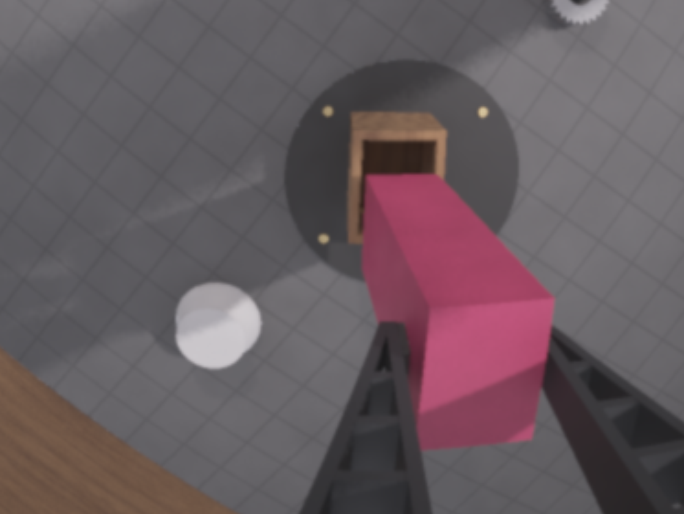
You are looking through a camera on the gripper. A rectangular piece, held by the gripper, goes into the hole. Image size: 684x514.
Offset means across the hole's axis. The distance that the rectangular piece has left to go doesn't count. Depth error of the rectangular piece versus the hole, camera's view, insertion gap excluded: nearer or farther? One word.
farther
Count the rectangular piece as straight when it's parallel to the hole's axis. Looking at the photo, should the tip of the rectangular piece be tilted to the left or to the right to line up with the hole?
To the right.
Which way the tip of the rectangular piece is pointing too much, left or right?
It points too much to the left.
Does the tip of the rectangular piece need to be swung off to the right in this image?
Yes.
